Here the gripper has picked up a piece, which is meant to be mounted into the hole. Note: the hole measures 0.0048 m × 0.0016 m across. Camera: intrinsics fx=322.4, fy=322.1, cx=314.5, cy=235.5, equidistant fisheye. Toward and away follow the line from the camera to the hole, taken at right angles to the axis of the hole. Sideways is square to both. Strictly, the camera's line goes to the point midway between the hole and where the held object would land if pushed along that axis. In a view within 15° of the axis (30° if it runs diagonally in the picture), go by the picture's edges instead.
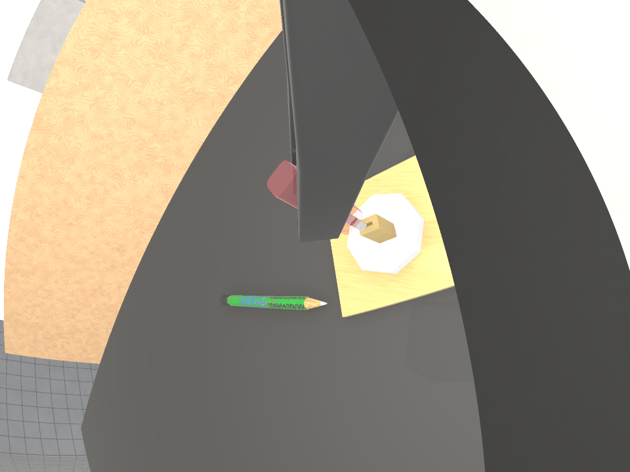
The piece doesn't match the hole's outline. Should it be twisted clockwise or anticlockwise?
clockwise

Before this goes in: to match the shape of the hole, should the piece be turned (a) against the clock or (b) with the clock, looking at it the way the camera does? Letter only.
b

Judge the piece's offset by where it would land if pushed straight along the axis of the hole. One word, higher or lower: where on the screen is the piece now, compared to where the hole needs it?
lower

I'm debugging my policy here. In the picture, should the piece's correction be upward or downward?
Upward

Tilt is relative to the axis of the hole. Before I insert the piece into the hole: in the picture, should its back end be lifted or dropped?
Dropped

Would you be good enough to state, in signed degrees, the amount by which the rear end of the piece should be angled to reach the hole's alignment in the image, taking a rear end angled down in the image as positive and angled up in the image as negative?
+4°

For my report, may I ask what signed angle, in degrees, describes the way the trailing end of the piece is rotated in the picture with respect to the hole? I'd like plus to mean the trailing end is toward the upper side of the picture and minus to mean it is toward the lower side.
+4°

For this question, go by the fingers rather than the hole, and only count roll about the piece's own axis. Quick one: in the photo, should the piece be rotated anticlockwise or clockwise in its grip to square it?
It should be rotated clockwise in its grip.

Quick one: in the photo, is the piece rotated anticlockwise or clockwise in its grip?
It's rotated anticlockwise in its grip.

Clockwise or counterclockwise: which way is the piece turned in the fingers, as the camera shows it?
counterclockwise
